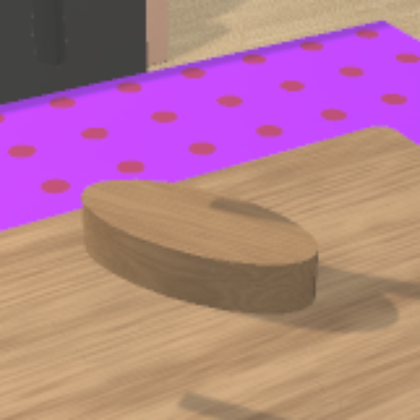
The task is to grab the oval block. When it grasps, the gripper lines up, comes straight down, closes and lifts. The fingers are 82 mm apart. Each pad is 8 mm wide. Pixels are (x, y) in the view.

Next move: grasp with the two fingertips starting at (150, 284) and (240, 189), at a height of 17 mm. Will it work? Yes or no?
Yes
